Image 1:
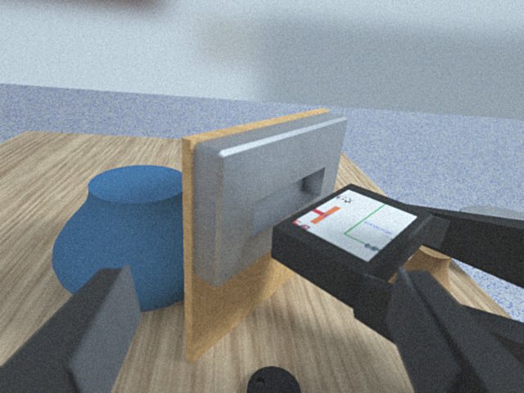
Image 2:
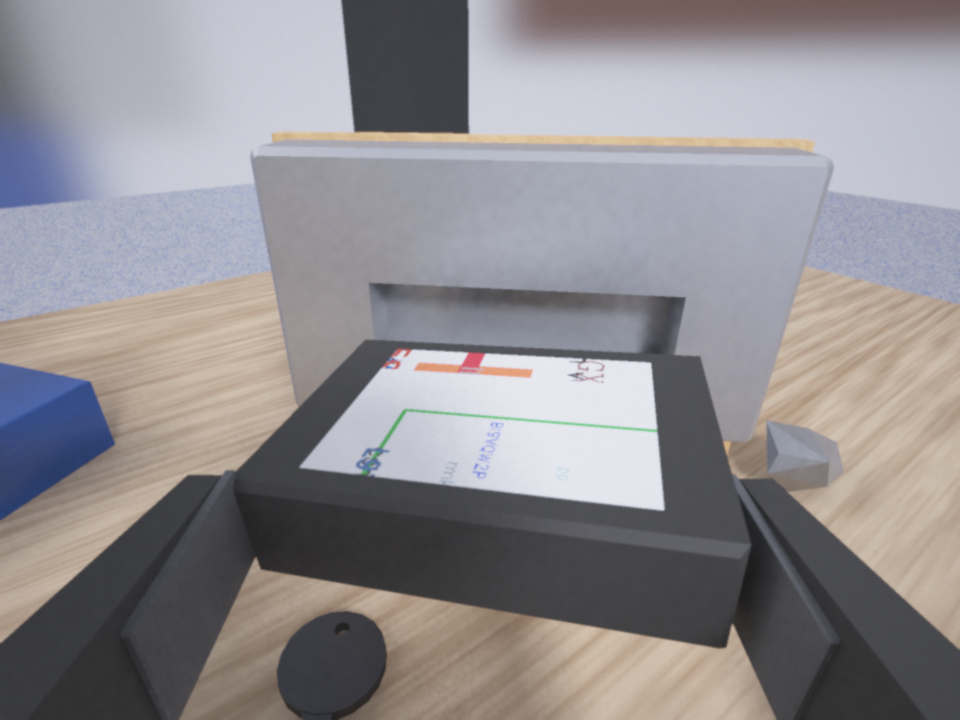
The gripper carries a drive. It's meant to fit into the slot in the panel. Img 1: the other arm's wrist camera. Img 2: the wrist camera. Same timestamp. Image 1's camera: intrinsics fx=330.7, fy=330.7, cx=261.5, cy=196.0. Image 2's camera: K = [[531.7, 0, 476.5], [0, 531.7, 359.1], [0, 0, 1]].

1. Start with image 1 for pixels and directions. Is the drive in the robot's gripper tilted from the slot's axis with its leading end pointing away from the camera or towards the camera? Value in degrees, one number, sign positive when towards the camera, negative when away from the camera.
-6
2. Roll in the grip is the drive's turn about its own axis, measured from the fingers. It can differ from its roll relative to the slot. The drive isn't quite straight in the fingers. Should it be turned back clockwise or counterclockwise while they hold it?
It should be turned back clockwise, 4 degrees.
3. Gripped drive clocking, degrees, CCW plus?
+4°
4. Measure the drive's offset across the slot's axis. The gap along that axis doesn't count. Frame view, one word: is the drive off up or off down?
down
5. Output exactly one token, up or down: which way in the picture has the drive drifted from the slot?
down
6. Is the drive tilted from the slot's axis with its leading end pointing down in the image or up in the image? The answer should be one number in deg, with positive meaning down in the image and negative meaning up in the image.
-3
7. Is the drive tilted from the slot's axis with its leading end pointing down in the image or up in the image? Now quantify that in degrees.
up, 3 degrees
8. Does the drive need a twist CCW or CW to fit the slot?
It needs a 4° twist CW.
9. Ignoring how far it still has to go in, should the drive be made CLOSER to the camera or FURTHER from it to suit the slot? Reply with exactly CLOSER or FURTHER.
CLOSER
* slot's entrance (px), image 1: [293, 198]
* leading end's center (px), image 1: [313, 215]
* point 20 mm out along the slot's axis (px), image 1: [326, 210]
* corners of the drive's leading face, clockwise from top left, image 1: [272, 226], [347, 184], [343, 207], [270, 253]
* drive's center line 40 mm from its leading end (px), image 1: [384, 249]
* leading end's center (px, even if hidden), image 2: [522, 382]
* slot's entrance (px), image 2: [520, 329]
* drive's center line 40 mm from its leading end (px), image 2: [476, 520]
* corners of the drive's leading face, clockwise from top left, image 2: [373, 342], [692, 358], [682, 426], [383, 402]
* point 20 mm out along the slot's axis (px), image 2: [514, 373]
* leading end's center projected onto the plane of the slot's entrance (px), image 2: [524, 354]
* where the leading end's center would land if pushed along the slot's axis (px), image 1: [293, 207]
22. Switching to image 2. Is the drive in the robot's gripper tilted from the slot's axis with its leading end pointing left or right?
right
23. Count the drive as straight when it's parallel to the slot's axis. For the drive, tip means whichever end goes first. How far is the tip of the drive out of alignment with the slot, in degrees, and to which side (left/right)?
7 degrees, right
